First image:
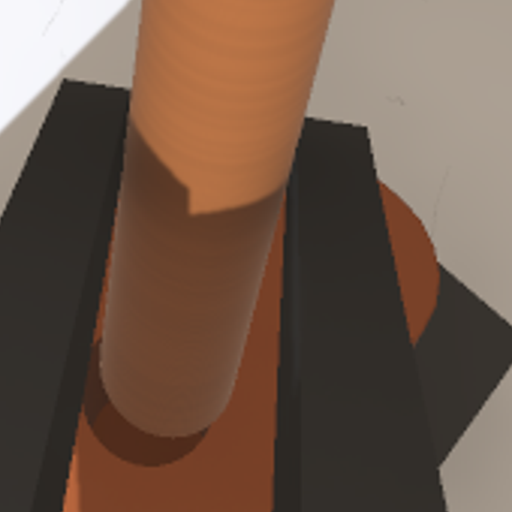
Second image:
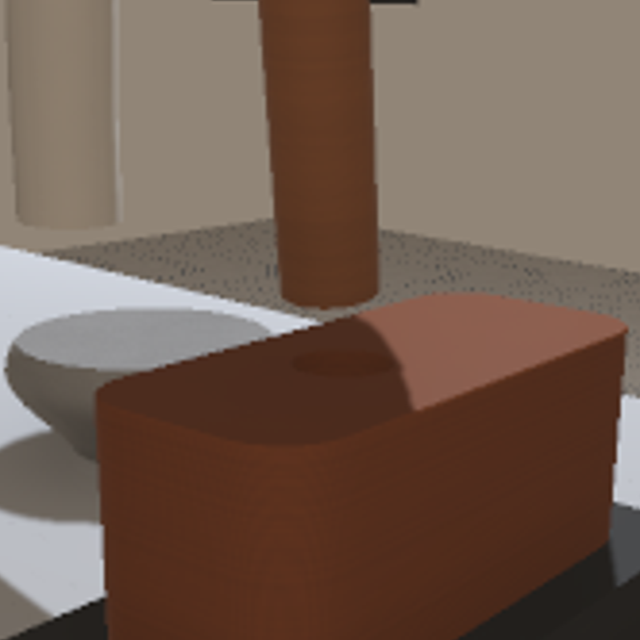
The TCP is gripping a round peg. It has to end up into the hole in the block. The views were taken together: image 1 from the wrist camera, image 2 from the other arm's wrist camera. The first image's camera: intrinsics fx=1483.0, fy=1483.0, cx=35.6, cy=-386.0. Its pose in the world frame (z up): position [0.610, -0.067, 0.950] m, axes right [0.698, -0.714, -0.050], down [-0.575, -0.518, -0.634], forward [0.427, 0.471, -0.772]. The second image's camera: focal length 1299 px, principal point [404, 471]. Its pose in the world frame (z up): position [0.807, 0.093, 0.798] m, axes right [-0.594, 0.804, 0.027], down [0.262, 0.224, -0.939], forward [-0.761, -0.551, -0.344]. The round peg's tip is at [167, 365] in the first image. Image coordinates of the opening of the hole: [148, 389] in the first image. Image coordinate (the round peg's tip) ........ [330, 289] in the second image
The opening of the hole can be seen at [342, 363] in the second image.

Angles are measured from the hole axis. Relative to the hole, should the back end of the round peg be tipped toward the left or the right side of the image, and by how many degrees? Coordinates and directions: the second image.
Toward the right side, 3.2 degrees
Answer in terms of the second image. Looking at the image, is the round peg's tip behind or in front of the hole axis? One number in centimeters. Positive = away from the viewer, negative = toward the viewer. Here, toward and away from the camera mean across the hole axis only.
-0.02
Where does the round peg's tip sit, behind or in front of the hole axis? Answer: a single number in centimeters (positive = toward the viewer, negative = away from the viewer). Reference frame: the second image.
0.02
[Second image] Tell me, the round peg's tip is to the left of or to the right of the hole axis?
left
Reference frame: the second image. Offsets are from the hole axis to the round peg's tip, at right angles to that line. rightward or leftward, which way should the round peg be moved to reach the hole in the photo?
rightward
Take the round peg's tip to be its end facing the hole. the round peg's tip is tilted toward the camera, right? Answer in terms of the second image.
no
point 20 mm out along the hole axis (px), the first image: [149, 350]
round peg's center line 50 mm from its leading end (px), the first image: [207, 150]
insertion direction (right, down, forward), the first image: [0.05, 0.63, 0.77]
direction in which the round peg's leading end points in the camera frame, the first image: [-0.02, 0.76, 0.65]
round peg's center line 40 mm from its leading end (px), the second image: [316, 38]
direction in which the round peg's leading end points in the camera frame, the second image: [0.02, 0.86, 0.51]
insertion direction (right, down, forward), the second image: [-0.03, 0.94, 0.34]
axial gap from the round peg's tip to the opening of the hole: 1.25 cm
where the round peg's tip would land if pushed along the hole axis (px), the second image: [329, 363]
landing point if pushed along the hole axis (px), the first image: [165, 388]
